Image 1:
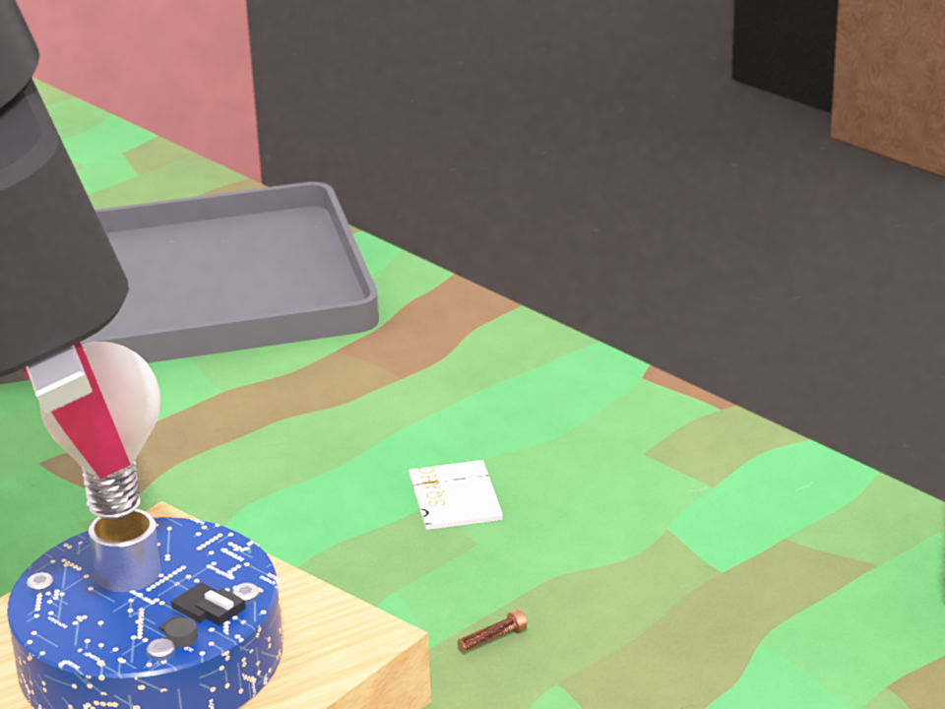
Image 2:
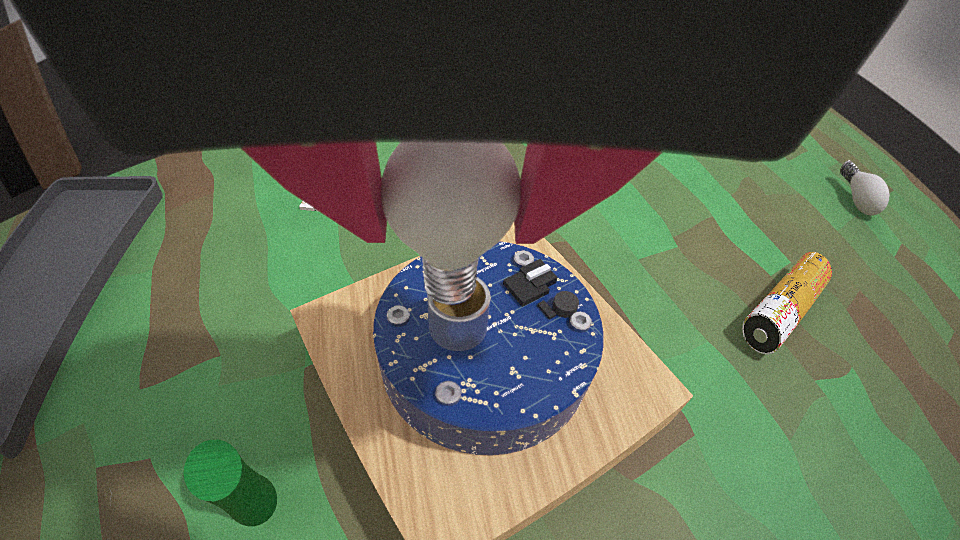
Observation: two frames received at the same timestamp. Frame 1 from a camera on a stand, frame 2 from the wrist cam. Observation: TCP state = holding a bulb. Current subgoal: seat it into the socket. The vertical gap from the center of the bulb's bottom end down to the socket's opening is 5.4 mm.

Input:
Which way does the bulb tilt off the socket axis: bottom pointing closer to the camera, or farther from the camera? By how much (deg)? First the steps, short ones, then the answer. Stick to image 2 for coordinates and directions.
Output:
If it were straight, the bulb would be seen about 40° from end-on
It's seen about 40° from end-on
Its tail end leans 40 - 40 = 0°
=> 0 degrees
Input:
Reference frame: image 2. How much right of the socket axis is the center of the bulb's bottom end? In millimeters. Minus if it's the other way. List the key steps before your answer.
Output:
Bottom at [450, 285], socket at [458, 295]
Gap along the axis ≈ 5.4 mm
Pushed straight in, it lands at [450, 297]
Its miss has a component of 8.8 px left
Scale that way ≈ 3.67 px/mm
Offset = 8.8 / 3.67 = 2.4 mm
=> -2.4
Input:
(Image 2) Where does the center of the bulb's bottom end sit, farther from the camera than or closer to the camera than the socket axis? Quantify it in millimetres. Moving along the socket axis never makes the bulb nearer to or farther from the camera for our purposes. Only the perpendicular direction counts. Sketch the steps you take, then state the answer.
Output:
Image 2: bottom at [450, 285], socket at [458, 295]
Image 1: bottom at [114, 505], socket at [121, 526]
Let g be the gap along the axis, d the offset away from image 2's camera, and s the offset to the right in image 2
s ≈ -2.4 mm
In image 2 it looks 2.5 mm out along the axis: 0.62 g + 0.78 d + 0.01 s = 2.5
In image 1 it looks -1.3 mm across the axis (right is positive): 0.99 d + 0.11 s = -1.3
Solving: g = 5.4 mm, d = -1.0 mm
=> 1.0 mm closer
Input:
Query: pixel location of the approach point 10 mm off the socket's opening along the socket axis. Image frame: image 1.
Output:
[117, 494]
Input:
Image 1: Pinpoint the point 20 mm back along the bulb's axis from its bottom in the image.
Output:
[105, 440]
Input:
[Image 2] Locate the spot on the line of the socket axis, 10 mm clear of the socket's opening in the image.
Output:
[459, 270]
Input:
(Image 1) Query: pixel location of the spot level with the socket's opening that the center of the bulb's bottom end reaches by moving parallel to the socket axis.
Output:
[116, 521]
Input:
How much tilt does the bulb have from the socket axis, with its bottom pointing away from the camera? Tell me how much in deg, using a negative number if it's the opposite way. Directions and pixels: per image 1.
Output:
0
